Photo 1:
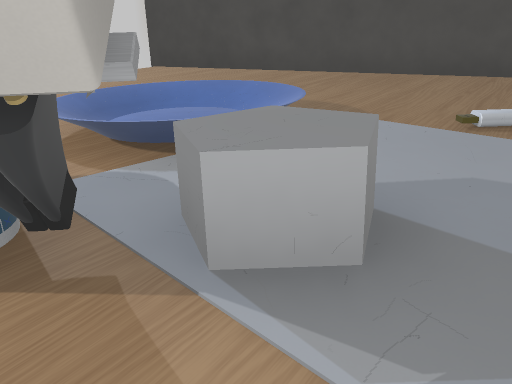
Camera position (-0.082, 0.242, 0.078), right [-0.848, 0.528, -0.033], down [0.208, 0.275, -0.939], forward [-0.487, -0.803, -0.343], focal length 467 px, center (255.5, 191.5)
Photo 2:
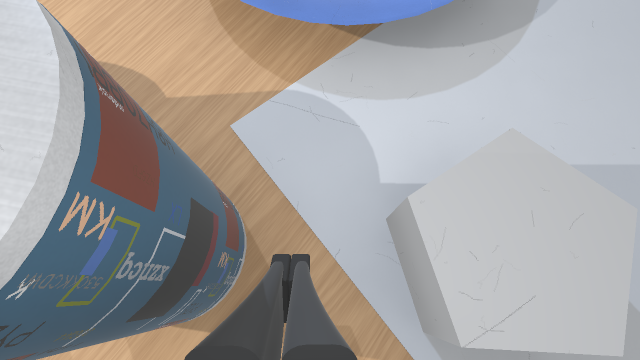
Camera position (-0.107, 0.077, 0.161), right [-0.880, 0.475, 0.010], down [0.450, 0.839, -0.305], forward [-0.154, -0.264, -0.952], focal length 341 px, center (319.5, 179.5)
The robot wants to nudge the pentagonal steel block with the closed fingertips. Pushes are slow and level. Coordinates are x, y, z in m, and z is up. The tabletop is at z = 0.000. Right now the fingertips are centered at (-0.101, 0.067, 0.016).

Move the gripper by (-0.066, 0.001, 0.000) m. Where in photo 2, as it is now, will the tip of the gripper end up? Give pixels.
(426, 202)

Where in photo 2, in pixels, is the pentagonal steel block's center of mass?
(497, 247)

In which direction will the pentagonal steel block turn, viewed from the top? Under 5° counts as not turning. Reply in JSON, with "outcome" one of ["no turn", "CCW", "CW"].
{"outcome": "CW"}

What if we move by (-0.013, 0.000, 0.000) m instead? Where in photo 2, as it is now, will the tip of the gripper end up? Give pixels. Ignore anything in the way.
(319, 258)

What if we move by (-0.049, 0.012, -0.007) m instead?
(403, 244)

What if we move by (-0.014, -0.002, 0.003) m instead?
(321, 252)
